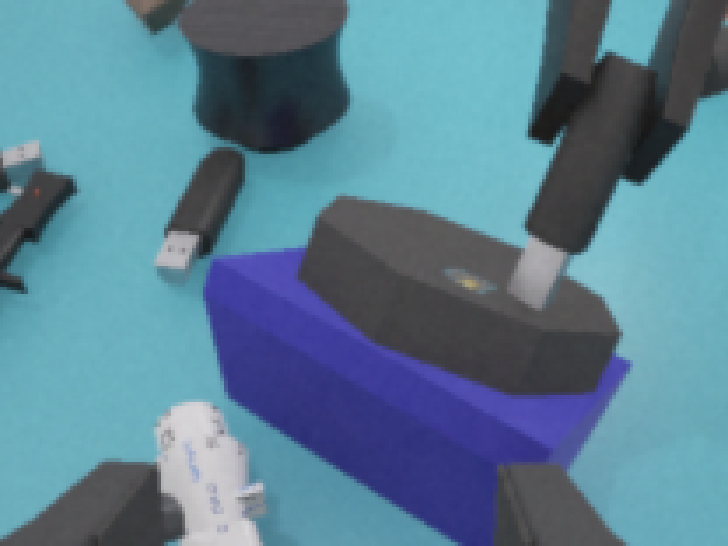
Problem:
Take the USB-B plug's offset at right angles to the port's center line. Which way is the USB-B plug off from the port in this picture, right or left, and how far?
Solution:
Right, 11 mm

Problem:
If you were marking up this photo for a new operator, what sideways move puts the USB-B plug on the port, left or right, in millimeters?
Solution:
Left, 11 mm
